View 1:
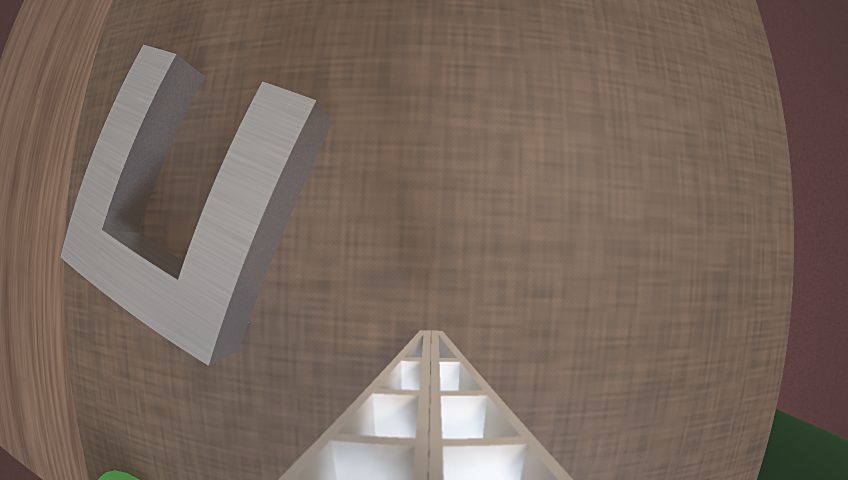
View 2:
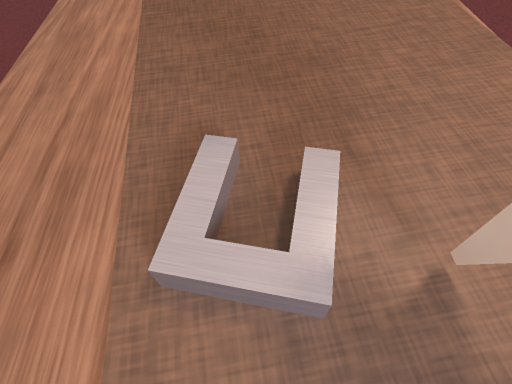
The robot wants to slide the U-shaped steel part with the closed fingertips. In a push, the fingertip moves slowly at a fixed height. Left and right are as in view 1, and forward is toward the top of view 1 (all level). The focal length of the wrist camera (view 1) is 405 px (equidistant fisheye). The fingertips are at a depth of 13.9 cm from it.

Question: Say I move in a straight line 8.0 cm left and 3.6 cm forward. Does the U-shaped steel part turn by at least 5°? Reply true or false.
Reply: false

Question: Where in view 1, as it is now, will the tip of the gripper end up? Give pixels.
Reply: (221, 237)

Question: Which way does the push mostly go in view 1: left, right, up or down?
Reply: left

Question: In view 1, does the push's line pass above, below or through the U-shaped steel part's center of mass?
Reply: Through it

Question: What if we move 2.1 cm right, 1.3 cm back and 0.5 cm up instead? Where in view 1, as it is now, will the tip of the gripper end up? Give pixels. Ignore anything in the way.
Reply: (490, 378)

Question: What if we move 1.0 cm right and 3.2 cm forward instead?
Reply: (459, 249)

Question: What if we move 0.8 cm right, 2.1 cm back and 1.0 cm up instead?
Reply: (455, 407)

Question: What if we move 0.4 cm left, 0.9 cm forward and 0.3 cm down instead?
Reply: (420, 313)

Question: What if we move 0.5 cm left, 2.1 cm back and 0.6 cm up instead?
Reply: (417, 402)
